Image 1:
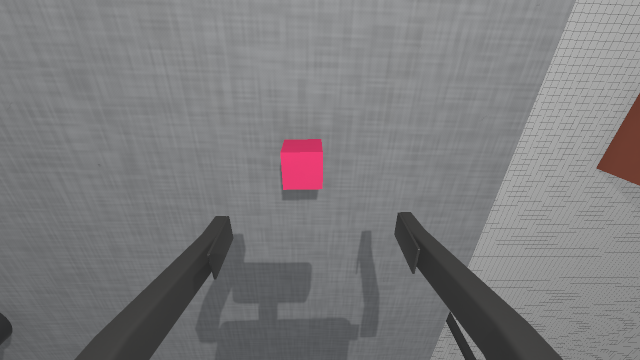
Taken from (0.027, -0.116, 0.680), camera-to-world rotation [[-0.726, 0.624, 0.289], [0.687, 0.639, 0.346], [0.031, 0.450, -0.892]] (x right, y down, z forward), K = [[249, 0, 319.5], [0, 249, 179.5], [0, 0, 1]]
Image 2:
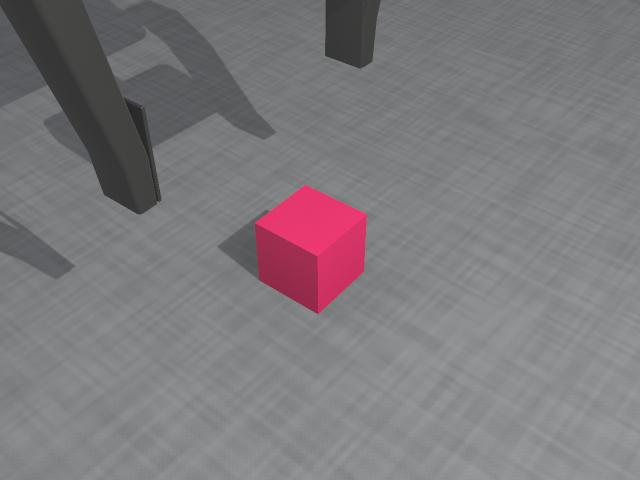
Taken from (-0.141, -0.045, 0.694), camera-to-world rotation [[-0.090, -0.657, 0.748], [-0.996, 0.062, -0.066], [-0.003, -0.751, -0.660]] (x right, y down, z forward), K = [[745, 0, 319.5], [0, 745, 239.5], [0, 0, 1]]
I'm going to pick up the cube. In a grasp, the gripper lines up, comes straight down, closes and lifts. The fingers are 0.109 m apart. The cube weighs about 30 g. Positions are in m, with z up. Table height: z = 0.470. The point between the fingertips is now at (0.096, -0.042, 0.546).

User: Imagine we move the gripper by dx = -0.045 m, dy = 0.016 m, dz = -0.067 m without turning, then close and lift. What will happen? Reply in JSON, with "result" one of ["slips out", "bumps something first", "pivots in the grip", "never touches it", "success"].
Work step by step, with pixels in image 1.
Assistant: Open fingertips: (300, 160) and (424, 158)
Their height above the table: 0.008 m
Way in: a finger hits the cube at (298, 181).
Answer: {"result": "bumps something first"}
